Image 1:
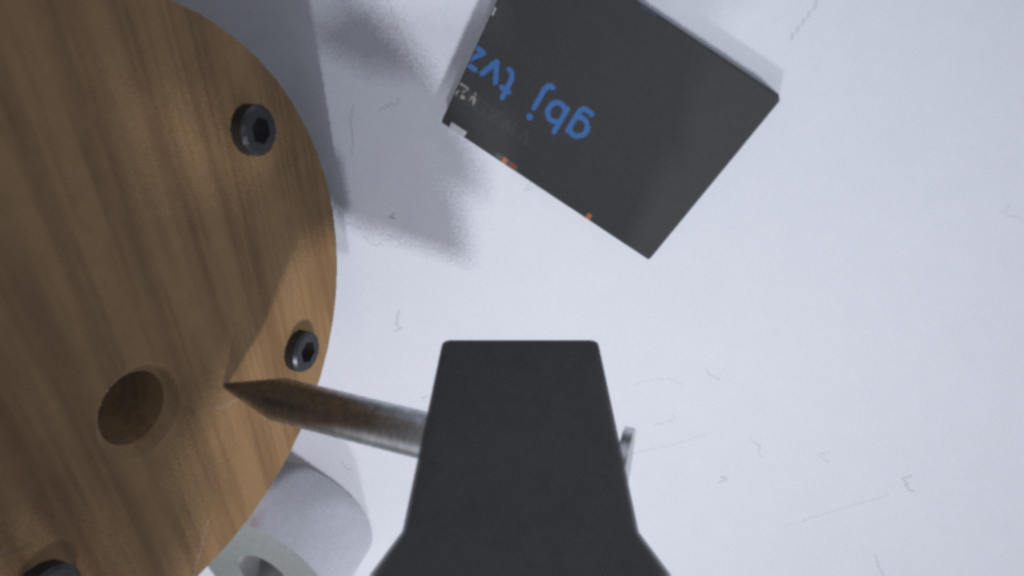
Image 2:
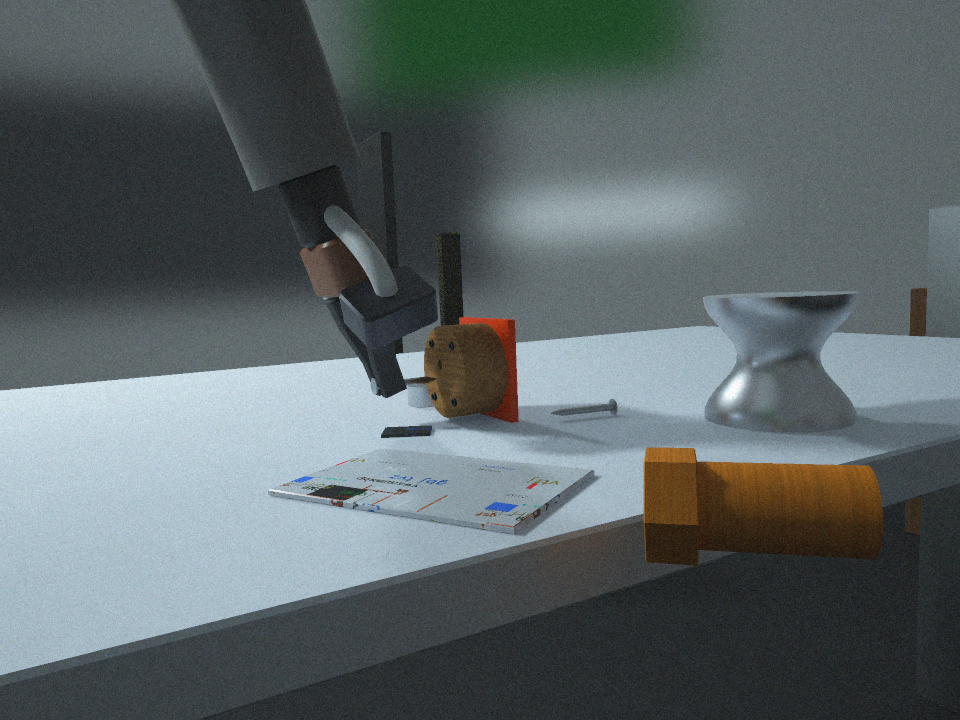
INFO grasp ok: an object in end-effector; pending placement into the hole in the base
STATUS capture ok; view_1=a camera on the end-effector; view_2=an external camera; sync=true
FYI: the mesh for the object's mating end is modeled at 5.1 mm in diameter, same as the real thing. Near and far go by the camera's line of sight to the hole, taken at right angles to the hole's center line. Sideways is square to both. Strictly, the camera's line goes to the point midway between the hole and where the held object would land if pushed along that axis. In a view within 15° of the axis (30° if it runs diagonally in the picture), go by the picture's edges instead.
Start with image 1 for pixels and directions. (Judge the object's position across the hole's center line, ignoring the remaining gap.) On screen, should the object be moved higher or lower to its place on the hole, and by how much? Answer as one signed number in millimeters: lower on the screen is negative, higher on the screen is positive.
-5 mm
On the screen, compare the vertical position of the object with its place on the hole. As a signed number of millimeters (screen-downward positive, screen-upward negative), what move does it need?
+5 mm
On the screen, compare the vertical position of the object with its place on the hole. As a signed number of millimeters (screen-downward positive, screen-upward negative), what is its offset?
-5 mm
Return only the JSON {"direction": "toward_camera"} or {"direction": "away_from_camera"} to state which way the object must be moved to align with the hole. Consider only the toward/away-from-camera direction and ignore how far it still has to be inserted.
{"direction": "toward_camera"}
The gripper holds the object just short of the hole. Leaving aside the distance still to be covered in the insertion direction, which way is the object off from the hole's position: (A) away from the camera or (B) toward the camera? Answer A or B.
A
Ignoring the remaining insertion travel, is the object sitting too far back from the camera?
Yes.
